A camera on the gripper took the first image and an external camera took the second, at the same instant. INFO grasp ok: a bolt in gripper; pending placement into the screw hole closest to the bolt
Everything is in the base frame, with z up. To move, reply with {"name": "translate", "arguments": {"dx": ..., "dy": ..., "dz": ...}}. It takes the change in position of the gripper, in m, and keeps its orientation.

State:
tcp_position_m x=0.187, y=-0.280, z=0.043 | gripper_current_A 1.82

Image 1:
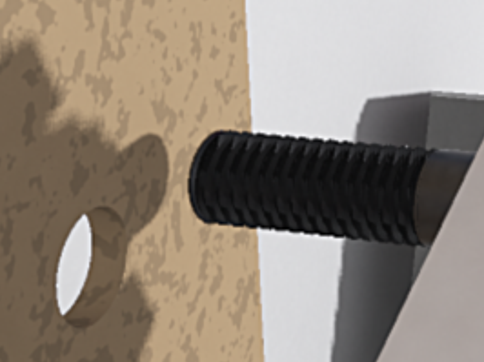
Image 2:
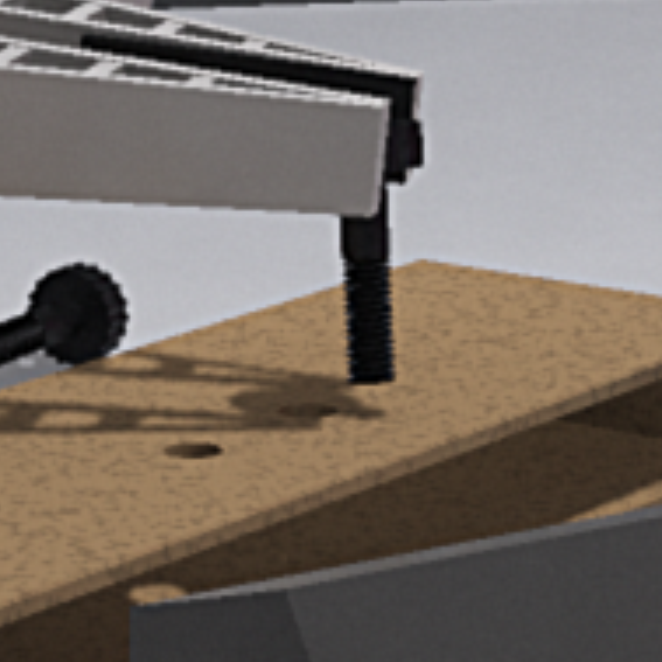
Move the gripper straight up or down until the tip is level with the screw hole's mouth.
{"name": "translate", "arguments": {"dx": 0.000, "dy": 0.000, "dz": -0.003}}
